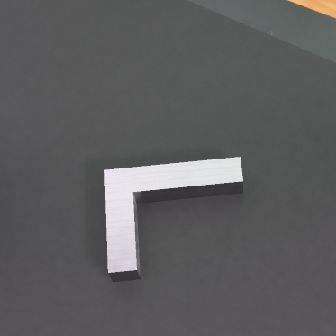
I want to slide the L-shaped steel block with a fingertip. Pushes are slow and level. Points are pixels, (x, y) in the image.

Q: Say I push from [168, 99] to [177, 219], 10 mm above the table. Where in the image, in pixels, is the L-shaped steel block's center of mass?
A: [155, 201]

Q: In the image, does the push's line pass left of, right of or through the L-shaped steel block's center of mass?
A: Right of it

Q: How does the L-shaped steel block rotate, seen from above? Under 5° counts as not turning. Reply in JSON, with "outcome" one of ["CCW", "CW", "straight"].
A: {"outcome": "CW"}
